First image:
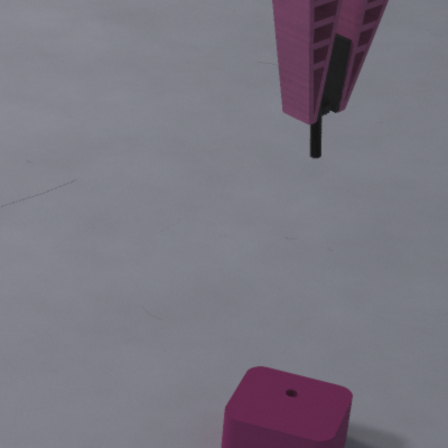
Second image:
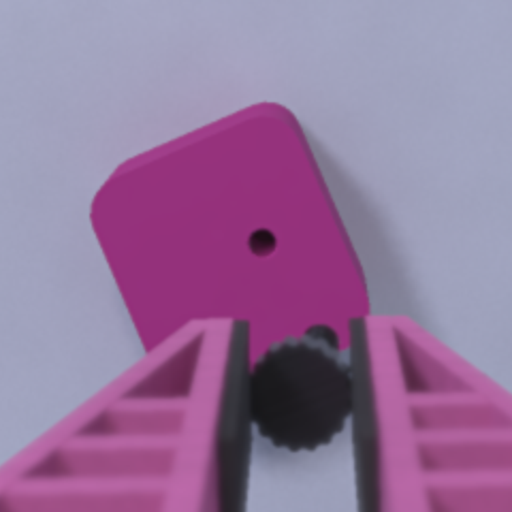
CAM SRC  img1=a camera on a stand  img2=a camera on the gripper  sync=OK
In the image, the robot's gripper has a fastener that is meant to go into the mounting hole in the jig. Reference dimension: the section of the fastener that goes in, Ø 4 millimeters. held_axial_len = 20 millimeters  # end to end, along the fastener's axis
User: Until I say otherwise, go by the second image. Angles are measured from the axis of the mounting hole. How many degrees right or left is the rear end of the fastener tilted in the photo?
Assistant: 6° left.

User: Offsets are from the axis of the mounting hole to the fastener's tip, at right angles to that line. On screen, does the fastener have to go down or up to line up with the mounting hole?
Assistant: Down
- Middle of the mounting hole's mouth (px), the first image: [292, 392]
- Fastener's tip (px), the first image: [315, 156]
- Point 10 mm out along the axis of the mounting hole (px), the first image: [295, 370]
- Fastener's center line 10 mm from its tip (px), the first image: [315, 129]
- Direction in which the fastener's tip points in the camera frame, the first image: [0.03, 0.82, 0.58]
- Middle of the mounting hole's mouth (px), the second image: [262, 243]
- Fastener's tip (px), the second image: [321, 342]
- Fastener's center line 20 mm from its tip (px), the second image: [298, 396]
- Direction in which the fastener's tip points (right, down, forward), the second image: [0.13, 0.06, 0.99]
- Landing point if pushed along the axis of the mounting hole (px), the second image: [316, 188]
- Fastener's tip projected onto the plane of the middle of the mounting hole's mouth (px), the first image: [289, 373]
